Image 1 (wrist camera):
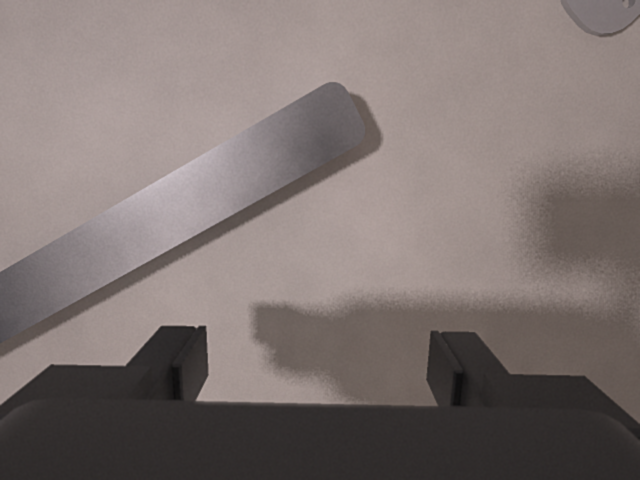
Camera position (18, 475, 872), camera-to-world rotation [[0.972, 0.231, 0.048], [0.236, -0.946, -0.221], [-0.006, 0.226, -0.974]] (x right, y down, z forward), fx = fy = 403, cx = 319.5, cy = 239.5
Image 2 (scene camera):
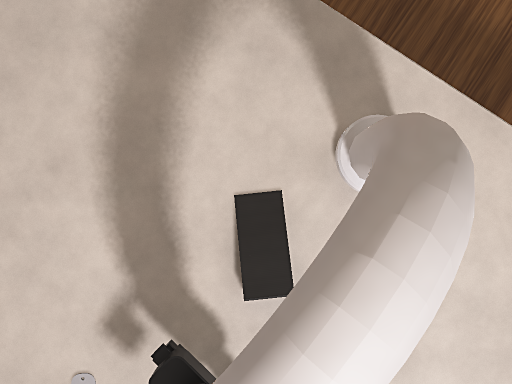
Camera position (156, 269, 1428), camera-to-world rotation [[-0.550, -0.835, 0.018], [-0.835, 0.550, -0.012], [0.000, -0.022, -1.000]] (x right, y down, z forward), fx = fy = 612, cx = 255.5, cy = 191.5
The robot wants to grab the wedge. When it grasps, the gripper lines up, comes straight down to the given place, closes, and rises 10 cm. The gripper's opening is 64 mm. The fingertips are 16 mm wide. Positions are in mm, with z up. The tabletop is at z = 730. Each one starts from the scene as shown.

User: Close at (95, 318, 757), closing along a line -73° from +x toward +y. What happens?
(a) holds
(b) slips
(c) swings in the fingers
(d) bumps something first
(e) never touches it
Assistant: d

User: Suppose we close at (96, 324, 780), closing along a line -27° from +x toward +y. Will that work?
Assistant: No
